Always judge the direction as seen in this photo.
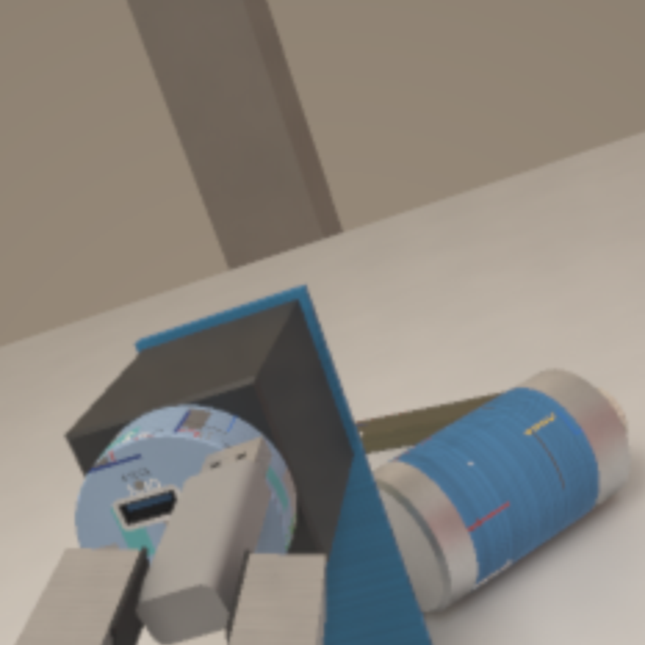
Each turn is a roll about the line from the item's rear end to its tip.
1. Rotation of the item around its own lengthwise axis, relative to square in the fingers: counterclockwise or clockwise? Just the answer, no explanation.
Counterclockwise
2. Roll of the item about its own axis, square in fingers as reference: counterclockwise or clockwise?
Counterclockwise
